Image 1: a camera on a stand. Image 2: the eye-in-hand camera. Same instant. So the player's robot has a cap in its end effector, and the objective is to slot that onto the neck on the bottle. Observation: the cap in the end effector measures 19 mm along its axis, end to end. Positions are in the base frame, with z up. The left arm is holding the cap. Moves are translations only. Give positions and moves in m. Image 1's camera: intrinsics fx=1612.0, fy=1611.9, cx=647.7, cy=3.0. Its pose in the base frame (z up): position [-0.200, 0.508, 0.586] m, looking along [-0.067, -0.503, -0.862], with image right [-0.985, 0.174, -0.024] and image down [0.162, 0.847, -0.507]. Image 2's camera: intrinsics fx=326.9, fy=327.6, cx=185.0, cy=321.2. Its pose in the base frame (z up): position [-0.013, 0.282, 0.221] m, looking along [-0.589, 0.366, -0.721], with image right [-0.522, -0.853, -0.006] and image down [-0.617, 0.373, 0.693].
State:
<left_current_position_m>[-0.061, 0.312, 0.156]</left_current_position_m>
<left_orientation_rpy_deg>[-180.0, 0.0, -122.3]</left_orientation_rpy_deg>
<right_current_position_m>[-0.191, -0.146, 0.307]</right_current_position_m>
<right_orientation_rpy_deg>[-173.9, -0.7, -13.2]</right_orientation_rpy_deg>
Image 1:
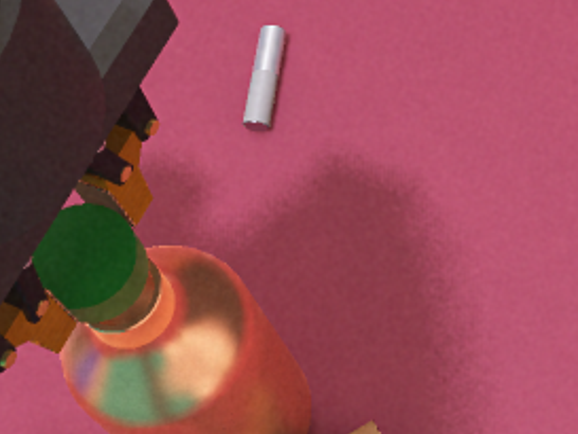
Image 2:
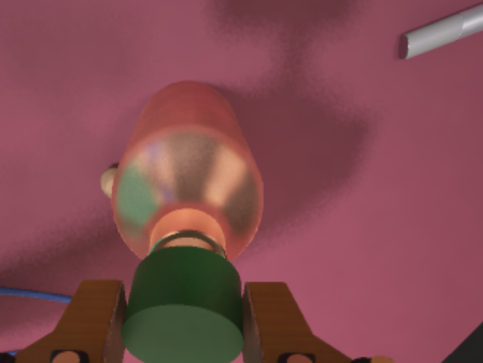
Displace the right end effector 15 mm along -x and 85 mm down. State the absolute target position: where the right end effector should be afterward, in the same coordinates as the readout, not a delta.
[-0.206, -0.146, 0.222]

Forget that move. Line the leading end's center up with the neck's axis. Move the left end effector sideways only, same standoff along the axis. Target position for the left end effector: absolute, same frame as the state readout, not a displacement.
[-0.063, 0.313, 0.156]
